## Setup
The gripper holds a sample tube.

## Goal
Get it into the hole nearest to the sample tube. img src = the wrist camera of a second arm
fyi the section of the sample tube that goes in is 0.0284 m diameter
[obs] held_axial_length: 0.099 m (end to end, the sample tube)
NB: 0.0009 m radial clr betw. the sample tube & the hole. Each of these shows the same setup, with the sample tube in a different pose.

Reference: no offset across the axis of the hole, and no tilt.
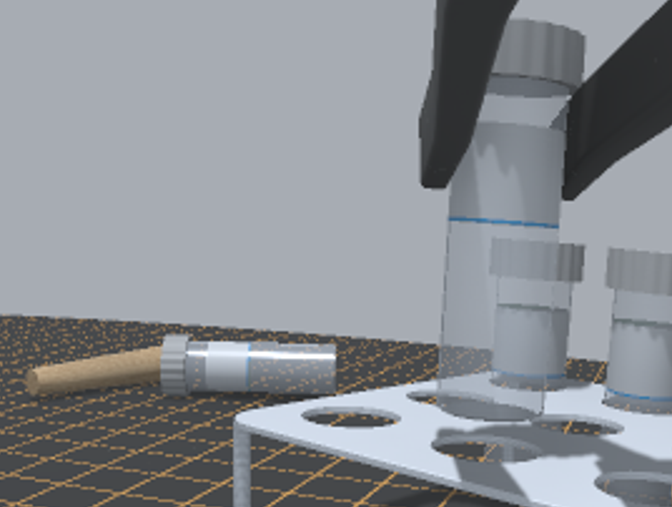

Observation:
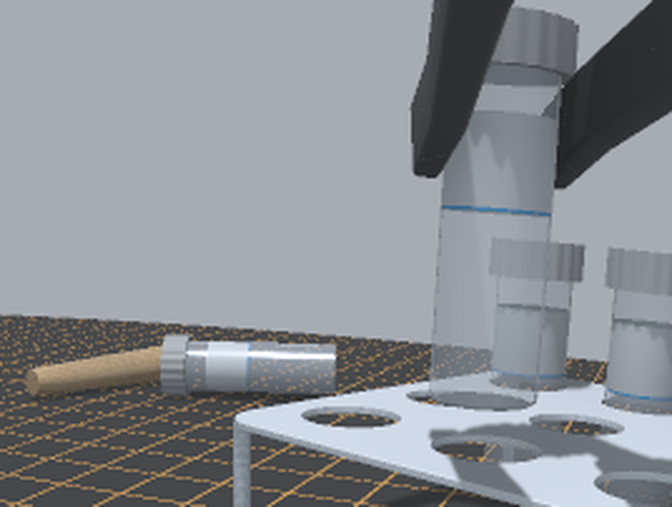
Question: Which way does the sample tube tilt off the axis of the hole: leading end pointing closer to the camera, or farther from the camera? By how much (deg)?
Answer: 0.0°

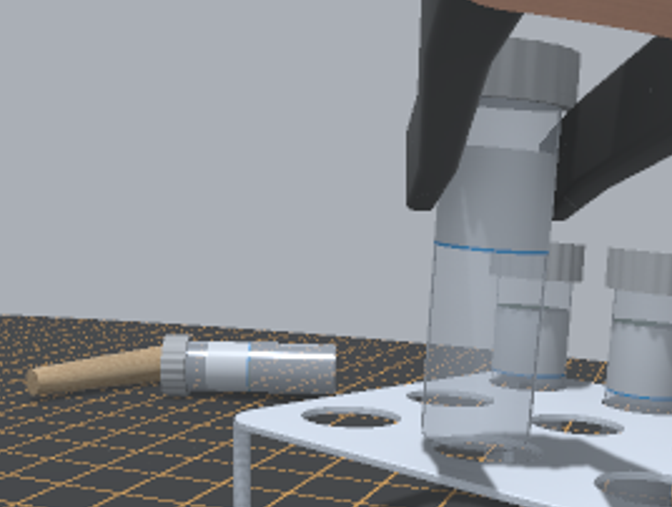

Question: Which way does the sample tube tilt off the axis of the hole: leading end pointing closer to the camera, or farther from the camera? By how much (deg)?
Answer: 3.5° farther
